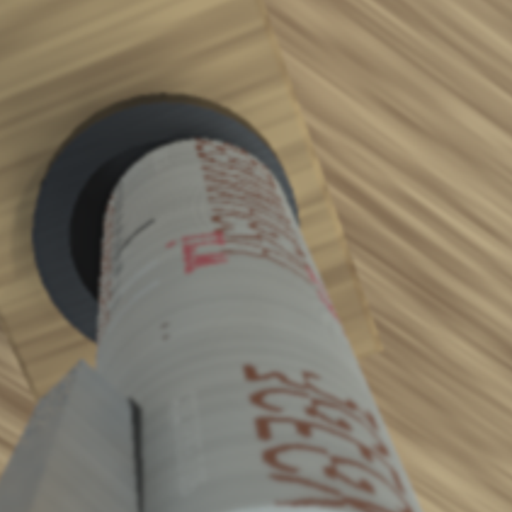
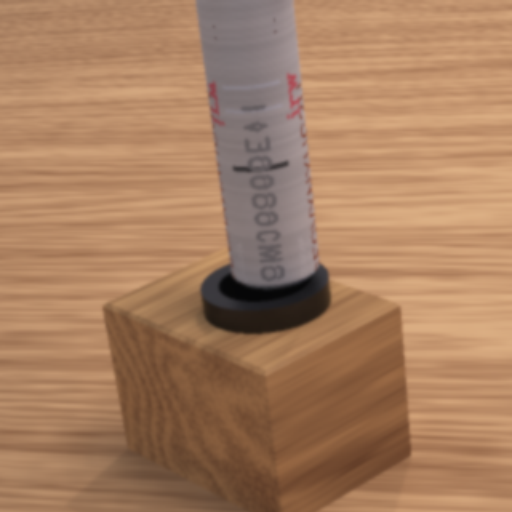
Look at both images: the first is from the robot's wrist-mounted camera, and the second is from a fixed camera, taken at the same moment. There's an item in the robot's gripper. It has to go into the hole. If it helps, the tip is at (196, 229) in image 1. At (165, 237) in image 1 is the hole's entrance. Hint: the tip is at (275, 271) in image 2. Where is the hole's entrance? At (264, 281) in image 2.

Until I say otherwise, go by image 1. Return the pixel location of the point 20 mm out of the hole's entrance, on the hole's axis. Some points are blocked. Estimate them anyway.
(168, 272)
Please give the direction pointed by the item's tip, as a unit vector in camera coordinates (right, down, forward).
[0.01, -0.37, 0.93]
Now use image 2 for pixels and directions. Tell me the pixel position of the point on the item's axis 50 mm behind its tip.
(259, 132)
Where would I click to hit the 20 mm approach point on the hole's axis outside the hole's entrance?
(257, 227)
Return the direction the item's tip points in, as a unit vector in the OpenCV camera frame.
[0.12, 0.84, 0.52]
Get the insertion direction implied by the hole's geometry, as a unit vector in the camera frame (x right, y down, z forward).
[0.12, 0.84, 0.52]
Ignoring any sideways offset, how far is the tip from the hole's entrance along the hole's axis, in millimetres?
1.6 mm
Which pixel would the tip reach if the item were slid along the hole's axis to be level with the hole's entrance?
(276, 276)
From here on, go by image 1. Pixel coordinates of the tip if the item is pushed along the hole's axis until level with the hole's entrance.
(196, 226)
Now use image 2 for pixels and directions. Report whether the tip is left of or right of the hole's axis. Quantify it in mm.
Right, 4.3 mm
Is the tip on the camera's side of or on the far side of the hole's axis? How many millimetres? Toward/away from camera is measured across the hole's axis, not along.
Far side, 3.3 mm
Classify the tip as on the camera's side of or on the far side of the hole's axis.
Far side
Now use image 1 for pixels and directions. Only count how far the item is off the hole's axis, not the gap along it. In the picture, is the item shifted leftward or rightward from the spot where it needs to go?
It's shifted rightward.
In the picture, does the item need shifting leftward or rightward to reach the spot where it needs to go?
It needs shifting leftward.
